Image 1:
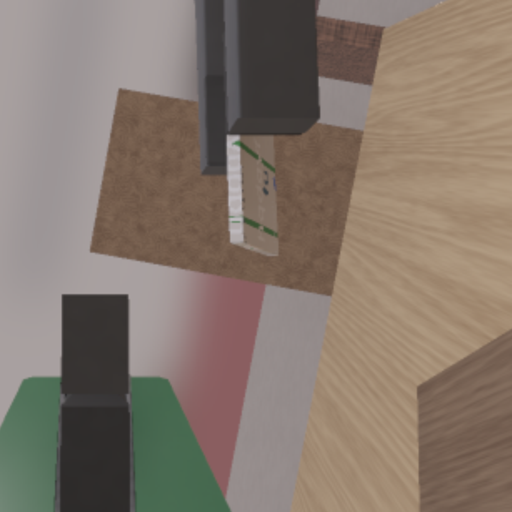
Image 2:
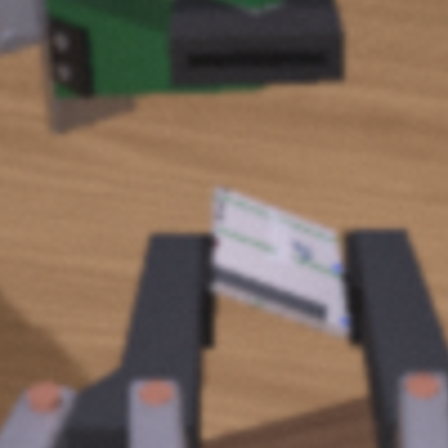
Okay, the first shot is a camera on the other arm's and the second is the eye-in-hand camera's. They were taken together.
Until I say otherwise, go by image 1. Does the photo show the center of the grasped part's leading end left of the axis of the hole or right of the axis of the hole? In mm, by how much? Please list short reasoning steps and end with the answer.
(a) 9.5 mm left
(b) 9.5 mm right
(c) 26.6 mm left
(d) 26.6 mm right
Leading end at [256, 249], hole at [95, 298]
Gap along the axis ≈ 8.2 mm
Pushed straight in, it lands at [258, 299]
Its miss has a component of 162.4 px right
Scale that way ≈ 6.1 px/mm
Offset = 162.4 / 6.1 = 26.6 mm
Final answer: d

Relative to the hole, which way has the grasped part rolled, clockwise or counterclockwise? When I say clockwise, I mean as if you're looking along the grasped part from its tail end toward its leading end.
clockwise

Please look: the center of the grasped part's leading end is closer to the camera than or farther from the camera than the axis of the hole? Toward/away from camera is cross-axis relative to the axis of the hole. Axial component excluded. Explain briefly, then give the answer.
Image 1: leading end at [256, 249], hole at [95, 298]
Image 2: leading end at [275, 213], hole at [257, 60]
Let g be the gap along the axis, d the offset away from image 1's camera, and s the offset to the right in image 1
s ≈ 26.6 mm
In image 1 it looks 8.1 mm out along the axis: 1.0 g - 0.04 d = 8.1
In image 2 it looks 1.9 mm across the axis (right is positive): 0.99 d - 0.13 s = 1.9
Solving: g = 8.3 mm, d = 5.4 mm
Final answer: farther

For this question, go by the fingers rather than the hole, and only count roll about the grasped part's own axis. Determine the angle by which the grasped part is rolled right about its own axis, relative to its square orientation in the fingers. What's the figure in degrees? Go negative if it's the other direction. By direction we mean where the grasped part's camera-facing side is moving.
-25
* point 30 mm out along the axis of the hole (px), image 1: [95, 121]
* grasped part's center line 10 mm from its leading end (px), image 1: [254, 191]
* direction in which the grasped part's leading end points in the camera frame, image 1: [0.00, 0.98, -0.20]
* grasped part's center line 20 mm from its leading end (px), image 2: [278, 271]
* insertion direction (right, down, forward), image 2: [-0.01, -0.53, 0.85]
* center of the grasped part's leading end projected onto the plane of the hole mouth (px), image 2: [273, 192]
